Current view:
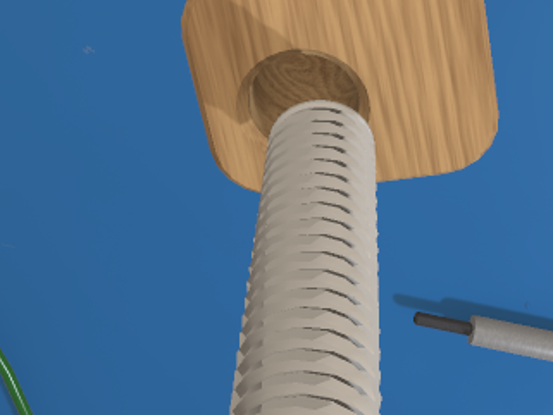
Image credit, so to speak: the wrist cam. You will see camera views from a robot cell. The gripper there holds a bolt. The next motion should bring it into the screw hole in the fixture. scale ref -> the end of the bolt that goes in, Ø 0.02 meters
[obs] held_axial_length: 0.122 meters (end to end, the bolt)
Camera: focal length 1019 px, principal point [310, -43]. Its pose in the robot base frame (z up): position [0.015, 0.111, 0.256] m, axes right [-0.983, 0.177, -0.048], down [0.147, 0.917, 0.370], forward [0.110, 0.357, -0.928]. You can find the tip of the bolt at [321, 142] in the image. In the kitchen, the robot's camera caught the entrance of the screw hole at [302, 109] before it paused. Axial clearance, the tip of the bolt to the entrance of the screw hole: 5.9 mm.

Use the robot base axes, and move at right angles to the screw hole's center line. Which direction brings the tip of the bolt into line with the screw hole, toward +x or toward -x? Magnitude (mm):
+x, 3.0 mm
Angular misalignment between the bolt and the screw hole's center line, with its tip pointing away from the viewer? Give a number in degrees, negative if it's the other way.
-4
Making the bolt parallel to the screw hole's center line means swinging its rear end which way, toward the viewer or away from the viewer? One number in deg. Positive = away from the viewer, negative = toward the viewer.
-4
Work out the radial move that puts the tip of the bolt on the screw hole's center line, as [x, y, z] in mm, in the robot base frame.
[3.0, -4.0, 0.0]
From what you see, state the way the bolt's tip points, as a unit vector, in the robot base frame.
[-0.01, -0.07, -1.00]
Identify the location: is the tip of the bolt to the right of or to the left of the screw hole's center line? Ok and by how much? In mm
right, 4.0 mm
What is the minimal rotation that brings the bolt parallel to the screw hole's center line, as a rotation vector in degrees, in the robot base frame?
[4, -1, 0]
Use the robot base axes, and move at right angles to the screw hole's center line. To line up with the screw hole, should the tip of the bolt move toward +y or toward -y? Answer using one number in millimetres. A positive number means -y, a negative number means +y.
4.0
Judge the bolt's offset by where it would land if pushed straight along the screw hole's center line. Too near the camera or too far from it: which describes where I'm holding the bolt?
Too far from it.
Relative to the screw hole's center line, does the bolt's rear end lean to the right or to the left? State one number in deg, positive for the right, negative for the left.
0
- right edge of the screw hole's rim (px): [359, 114]
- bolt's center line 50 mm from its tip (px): [308, 358]
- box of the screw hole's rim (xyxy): [246, 58, 359, 157]
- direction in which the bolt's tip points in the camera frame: [0.05, -0.44, 0.90]
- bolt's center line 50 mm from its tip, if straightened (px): [307, 338]
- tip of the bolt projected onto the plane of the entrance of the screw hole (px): [322, 125]
